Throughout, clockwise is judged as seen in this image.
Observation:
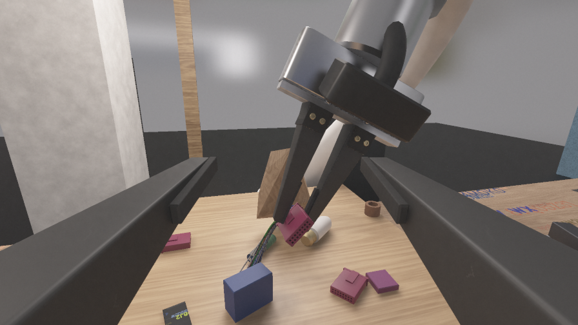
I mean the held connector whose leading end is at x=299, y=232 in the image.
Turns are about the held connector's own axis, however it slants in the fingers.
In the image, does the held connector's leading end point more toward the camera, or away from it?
Toward
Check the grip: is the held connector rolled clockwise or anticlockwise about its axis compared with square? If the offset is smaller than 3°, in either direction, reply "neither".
Clockwise
